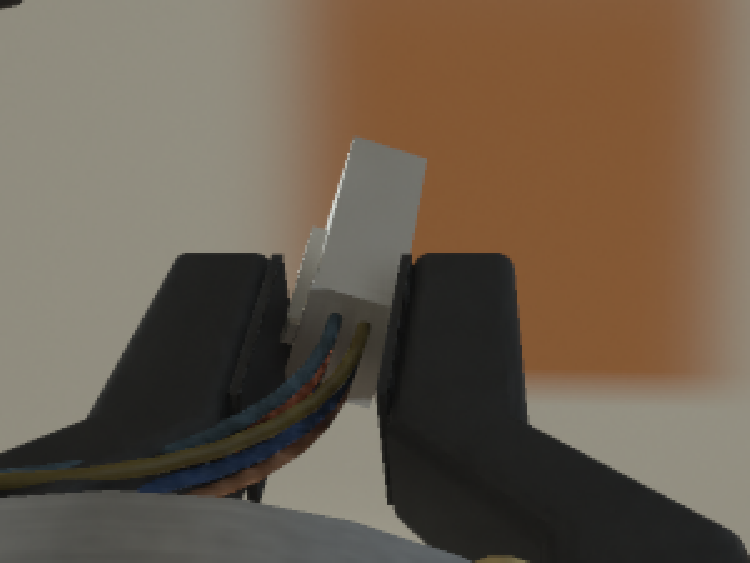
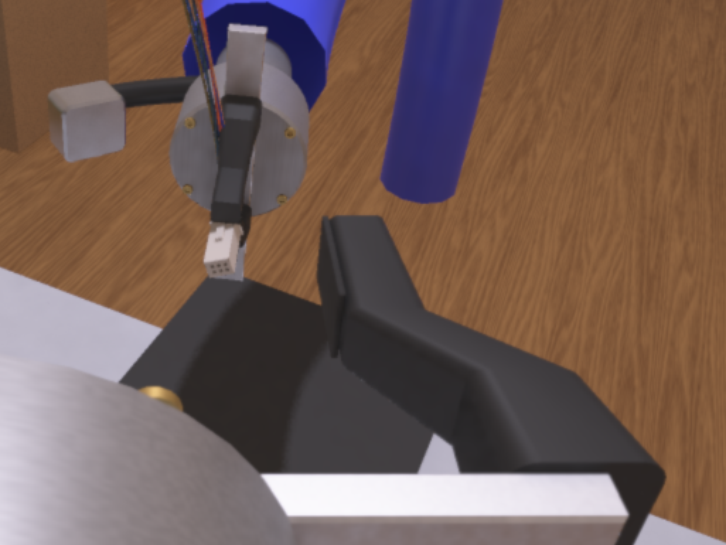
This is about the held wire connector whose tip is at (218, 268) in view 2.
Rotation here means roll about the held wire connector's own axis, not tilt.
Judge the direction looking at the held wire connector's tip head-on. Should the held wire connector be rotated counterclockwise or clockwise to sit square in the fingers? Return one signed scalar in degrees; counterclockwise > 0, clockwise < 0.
-20.3

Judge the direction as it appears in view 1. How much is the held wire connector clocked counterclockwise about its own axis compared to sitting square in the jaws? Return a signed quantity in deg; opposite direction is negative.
-20.3
